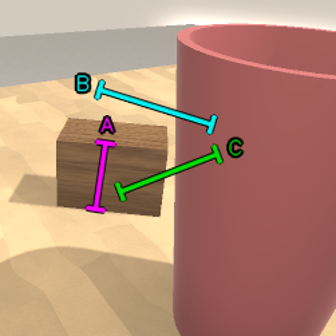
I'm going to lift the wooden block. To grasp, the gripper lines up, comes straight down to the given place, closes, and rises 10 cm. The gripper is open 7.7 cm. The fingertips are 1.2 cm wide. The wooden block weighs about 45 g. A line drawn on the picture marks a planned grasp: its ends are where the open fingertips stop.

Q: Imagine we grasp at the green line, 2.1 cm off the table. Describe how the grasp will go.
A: It slips out as the fingers close.
